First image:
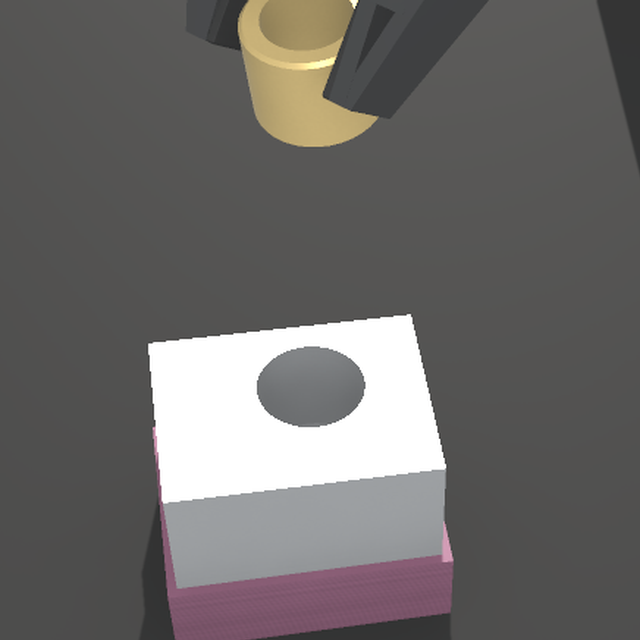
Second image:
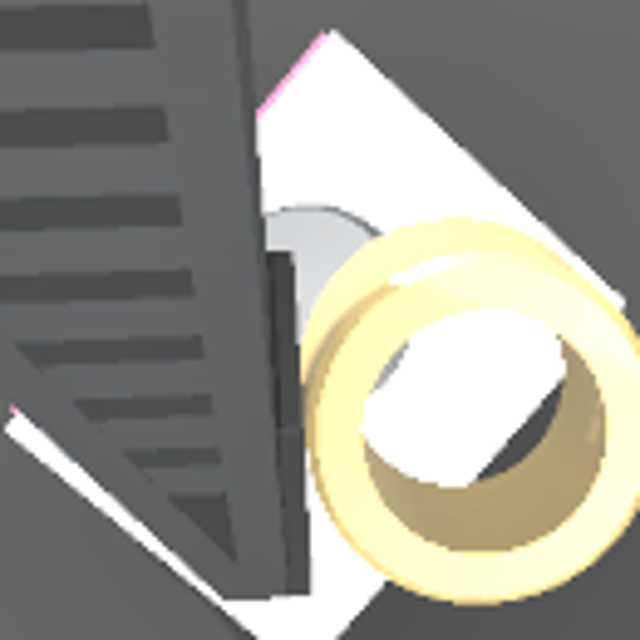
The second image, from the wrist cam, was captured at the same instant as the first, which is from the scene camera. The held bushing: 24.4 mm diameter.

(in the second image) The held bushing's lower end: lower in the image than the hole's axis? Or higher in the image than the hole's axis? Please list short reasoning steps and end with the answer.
Leading end at [456, 378], hole at [313, 309]
Gap along the axis ≈ 87.6 mm
Pushed straight in, it lands at [384, 332]
Its miss has a component of 23.2 px down in the image
Scale that way ≈ 8.42 px/mm
Offset = 23.2 / 8.42 = 2.8 mm
Answer: Lower
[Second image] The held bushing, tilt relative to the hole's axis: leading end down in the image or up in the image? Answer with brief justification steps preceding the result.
Leading end at [456, 378]
10 mm back along its center line: [470, 406]
If it were straight, that would be at [470, 387]
The difference has a component of 18.5 px down in the image
At about 14.0 px/mm, that's 18.5 / 14.0 = 1.3 mm
Its rear end leans asin(1.3 / 10) = 7° that way, so its leading end points up in the image
Answer: Up
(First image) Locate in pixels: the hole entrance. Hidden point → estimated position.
[310, 386]
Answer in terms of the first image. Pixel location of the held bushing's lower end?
[319, 98]
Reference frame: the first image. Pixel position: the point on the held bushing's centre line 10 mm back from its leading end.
[313, 57]
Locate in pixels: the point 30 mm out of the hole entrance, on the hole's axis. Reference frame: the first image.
[306, 292]
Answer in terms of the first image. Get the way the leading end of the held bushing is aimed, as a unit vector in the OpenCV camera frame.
[0.05, 0.56, 0.83]
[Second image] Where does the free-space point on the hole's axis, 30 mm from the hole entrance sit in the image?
[321, 317]
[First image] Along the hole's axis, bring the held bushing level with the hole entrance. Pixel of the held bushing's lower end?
[331, 411]
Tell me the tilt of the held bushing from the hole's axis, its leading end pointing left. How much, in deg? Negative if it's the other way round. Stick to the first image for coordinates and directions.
-5
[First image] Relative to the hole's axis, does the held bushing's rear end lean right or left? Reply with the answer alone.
Left
